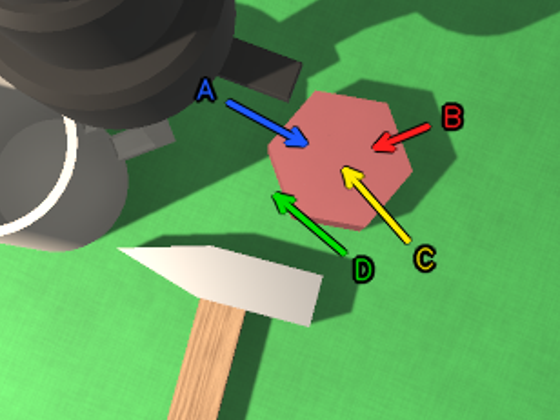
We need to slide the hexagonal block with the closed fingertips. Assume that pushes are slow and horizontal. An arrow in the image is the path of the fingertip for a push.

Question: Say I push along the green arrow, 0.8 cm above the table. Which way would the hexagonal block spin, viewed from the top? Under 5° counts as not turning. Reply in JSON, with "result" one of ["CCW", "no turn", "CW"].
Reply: {"result": "CW"}
